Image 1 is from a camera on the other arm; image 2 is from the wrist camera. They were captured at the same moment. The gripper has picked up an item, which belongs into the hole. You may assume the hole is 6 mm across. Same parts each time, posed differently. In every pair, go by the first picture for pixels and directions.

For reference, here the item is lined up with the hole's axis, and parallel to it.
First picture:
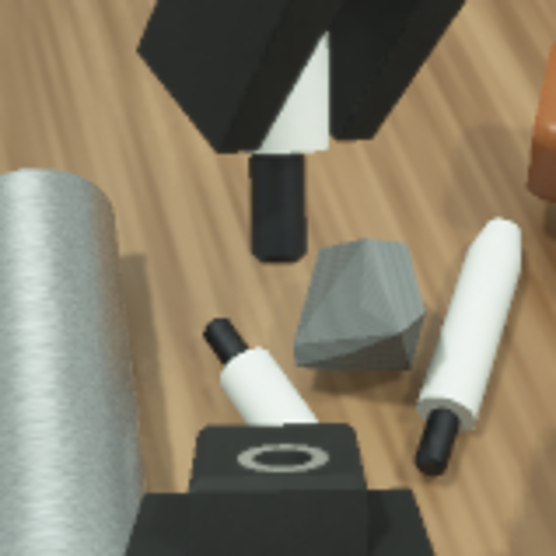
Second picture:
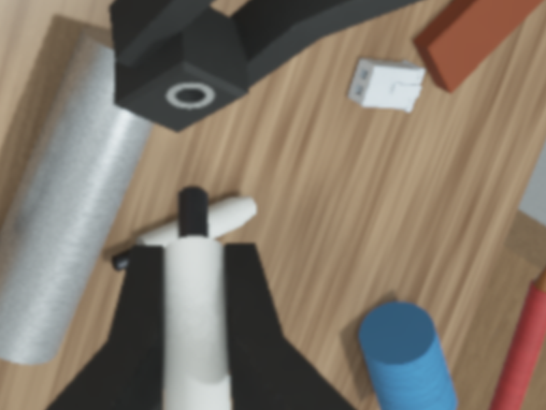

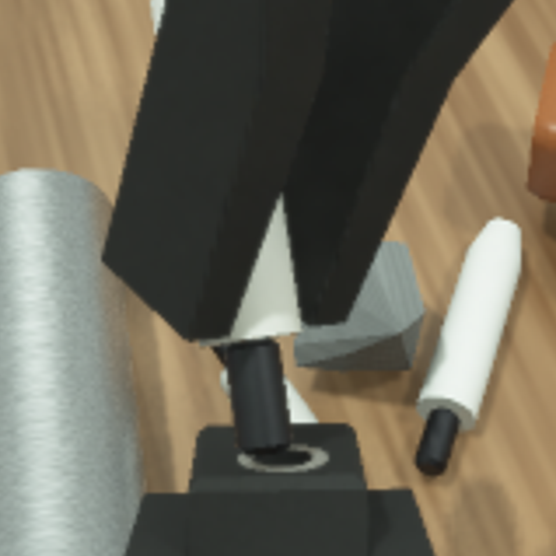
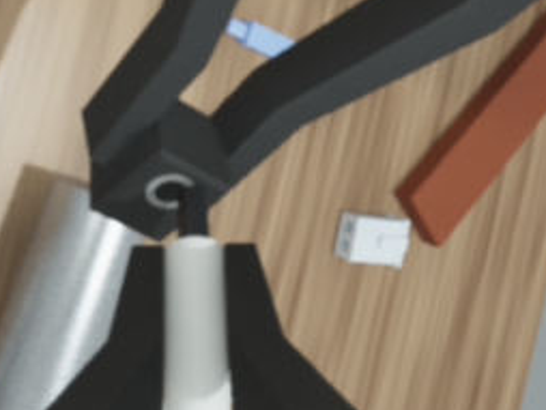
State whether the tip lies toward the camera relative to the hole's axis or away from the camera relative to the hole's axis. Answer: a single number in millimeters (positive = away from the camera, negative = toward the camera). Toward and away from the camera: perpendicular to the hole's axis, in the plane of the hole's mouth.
-4

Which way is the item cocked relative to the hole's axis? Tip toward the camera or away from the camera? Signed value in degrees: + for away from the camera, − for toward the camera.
-14

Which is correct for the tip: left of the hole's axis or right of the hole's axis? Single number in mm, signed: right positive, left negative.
-2

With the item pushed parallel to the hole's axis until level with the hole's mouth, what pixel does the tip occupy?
[267, 470]

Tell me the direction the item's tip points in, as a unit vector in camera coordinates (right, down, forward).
[0.15, 0.98, -0.12]

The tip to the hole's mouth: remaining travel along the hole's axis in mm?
2 mm

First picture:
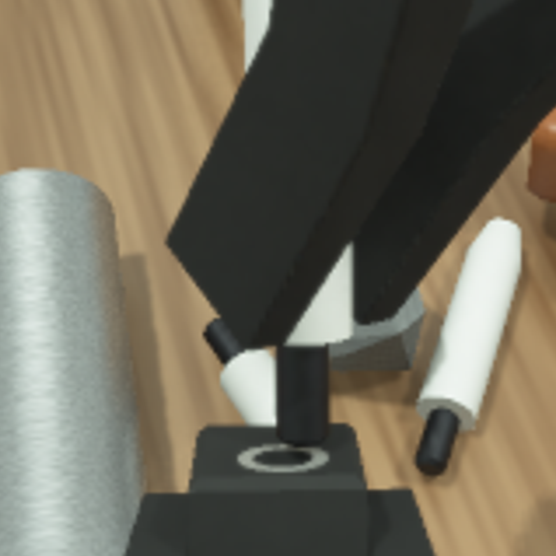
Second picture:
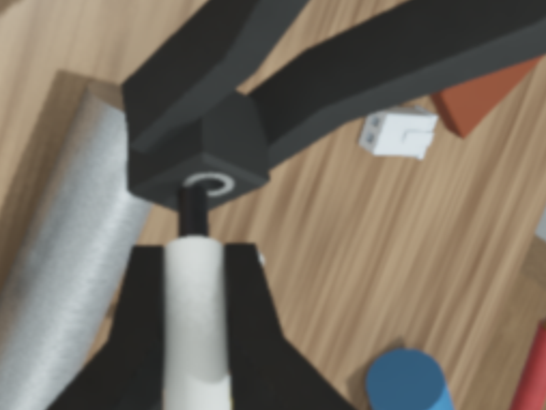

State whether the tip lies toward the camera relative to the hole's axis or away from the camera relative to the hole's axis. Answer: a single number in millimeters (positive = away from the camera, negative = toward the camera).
+2

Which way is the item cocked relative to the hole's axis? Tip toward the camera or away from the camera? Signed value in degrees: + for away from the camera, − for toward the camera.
0

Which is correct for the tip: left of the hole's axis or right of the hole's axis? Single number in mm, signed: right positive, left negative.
+2

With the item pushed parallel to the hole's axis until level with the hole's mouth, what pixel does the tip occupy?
[303, 451]

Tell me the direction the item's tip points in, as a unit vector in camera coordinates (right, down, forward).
[0.02, 0.99, 0.11]

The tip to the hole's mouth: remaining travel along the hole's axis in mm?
1 mm
